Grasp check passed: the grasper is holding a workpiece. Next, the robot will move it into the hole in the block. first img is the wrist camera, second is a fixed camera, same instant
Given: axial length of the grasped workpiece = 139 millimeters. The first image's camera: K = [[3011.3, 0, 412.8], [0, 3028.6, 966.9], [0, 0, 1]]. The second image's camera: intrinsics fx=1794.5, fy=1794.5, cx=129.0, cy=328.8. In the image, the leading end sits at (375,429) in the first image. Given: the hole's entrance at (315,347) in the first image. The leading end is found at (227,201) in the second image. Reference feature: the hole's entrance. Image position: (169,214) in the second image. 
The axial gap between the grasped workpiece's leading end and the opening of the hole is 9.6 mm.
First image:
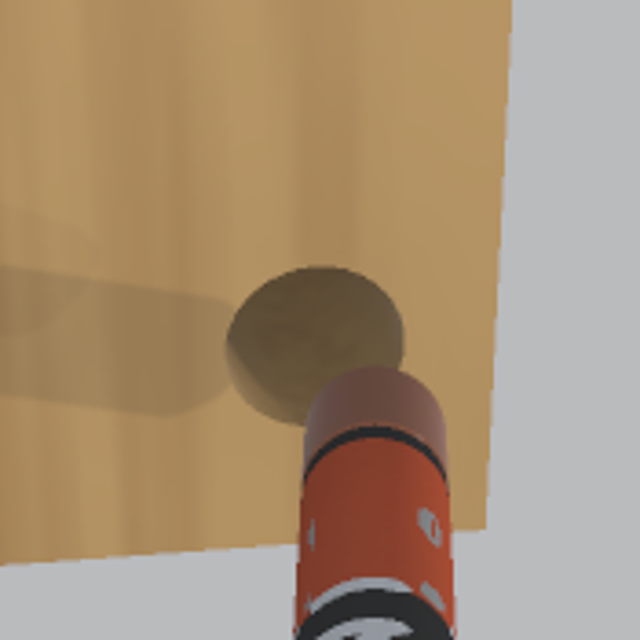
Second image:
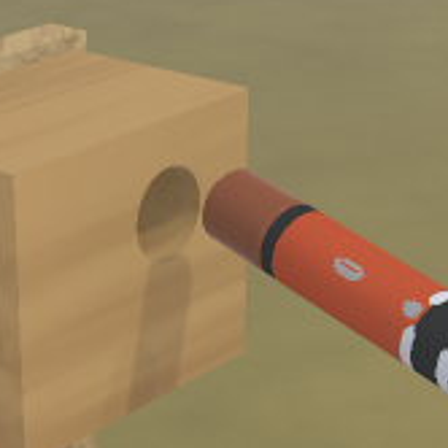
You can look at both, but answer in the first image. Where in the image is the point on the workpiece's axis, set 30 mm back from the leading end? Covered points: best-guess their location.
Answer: (374,581)

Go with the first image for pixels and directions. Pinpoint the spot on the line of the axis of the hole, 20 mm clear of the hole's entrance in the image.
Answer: (350,481)

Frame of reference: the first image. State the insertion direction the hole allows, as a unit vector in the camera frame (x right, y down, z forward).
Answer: [-0.16, -0.67, 0.72]

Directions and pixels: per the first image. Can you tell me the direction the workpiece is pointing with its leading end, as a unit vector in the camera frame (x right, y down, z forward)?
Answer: [-0.01, -0.52, 0.85]

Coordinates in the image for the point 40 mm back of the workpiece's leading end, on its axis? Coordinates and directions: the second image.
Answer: (420,323)

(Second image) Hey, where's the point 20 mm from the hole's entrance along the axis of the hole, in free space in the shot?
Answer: (275,244)

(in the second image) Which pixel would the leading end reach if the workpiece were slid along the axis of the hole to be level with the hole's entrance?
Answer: (177,188)

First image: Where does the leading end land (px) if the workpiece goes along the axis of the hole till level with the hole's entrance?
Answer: (357,367)

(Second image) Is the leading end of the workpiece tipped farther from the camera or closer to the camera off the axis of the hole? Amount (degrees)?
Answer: Farther, 7°

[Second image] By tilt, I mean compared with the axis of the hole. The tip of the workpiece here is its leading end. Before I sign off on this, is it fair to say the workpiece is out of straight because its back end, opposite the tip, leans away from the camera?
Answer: No

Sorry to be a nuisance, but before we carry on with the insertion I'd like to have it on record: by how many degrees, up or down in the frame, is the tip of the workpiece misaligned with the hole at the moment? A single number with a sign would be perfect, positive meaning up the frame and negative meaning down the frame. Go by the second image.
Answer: +13°

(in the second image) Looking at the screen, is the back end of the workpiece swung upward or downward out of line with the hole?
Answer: downward

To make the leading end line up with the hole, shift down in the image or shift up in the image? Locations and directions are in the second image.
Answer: Down

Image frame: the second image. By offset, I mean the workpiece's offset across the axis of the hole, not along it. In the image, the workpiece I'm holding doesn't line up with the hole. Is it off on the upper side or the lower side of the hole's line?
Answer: upper
